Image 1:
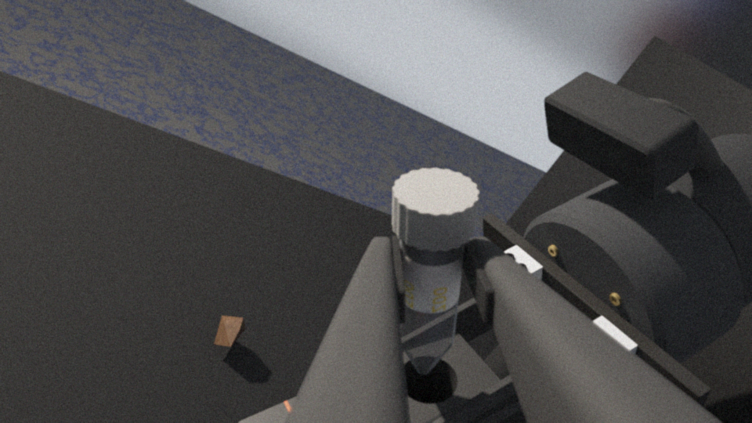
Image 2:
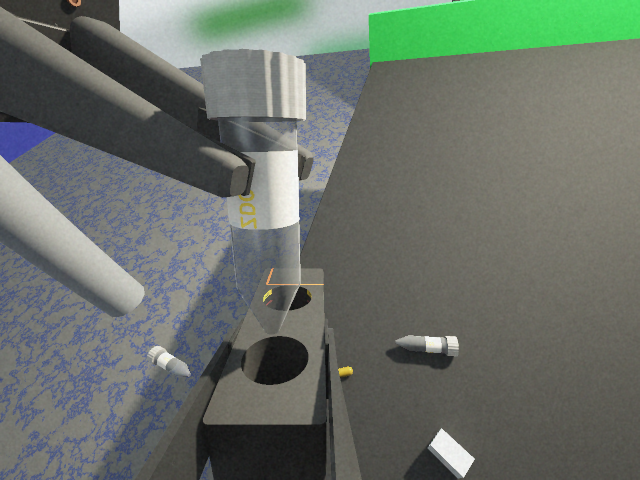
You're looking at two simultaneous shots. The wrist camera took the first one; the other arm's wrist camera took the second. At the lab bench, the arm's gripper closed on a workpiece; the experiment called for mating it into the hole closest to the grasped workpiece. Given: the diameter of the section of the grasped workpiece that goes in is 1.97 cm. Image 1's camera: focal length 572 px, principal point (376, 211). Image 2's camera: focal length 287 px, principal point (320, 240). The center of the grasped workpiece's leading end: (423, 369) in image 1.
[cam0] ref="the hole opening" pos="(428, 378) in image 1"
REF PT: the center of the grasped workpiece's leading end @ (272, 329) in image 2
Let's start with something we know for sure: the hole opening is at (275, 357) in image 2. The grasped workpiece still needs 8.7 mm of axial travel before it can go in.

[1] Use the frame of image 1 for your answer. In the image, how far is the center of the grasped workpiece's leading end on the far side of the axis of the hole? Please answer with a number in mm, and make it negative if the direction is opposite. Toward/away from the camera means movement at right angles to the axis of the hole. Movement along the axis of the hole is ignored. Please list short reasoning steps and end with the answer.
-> Image 1: leading end at (423, 369), hole at (428, 378)
Image 2: leading end at (272, 329), hole at (275, 357)
Let g be the gap along the axis, d the offset away from image 1's camera, and s the offset to the right in image 1
s ≈ -2.1 mm
In image 1 it looks 3.2 mm out along the axis: 0.63 g + 0.78 d + 0.01 s = 3.2
In image 2 it looks 8.8 mm out along the axis: 0.75 g - 0.49 d - 0.45 s = 8.8
Solving: g = 8.6 mm, d = -2.8 mm
Answer: -2.8
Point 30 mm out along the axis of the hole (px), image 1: (432, 322)
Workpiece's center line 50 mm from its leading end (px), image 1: (430, 263)
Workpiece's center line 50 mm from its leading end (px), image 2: (262, 177)
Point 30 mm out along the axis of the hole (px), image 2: (270, 277)
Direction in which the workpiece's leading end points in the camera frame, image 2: [0.00, 0.94, 0.34]
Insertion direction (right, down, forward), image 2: [0.00, 0.94, 0.34]
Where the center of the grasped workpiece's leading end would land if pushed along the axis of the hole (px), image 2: (273, 350)
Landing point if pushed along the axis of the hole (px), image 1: (422, 384)
